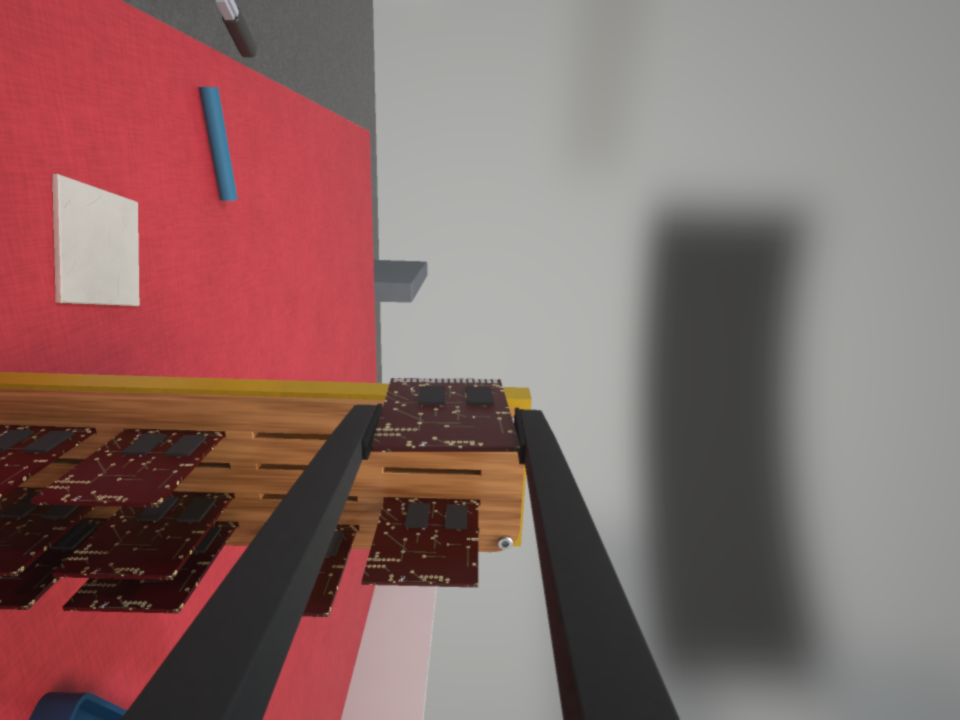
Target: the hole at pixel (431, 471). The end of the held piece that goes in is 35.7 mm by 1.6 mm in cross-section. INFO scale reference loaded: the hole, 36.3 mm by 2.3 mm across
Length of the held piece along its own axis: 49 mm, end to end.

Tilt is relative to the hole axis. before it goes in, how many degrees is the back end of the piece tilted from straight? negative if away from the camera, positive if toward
+3°
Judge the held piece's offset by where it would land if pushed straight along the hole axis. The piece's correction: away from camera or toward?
Away from the camera.
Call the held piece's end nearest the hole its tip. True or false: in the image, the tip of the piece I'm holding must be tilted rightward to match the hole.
True
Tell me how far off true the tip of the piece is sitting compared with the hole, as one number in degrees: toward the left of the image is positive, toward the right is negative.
3°
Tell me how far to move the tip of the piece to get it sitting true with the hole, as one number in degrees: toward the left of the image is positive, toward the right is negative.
-3°
